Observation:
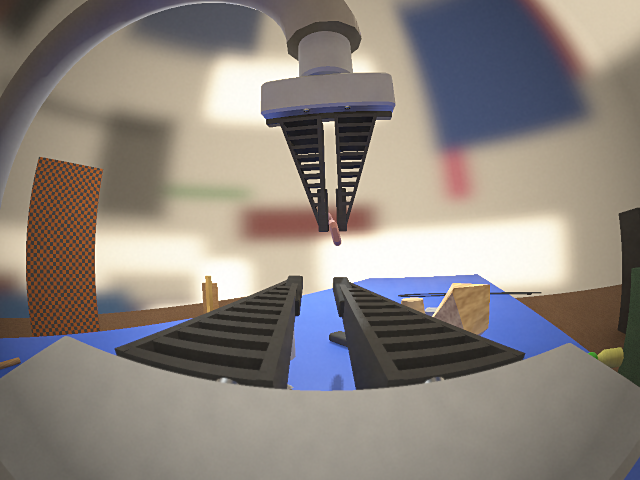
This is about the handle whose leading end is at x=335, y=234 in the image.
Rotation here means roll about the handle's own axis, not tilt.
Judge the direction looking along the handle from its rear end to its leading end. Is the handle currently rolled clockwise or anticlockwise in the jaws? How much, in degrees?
clockwise, 12°

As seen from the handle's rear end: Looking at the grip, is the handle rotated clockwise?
yes
